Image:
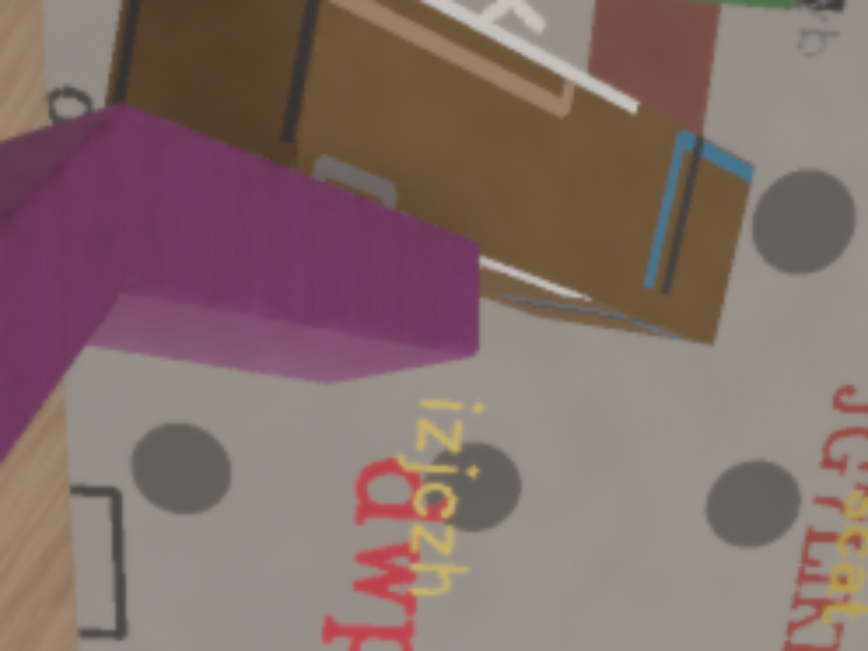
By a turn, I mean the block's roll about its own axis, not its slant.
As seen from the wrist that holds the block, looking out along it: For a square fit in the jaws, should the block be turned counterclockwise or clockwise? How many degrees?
16° counterclockwise

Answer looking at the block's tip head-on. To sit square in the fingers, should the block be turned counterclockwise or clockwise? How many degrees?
16° clockwise

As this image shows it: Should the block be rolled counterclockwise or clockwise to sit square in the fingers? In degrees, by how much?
16° counterclockwise

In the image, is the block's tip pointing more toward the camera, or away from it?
Away

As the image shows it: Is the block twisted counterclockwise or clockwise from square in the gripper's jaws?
Clockwise
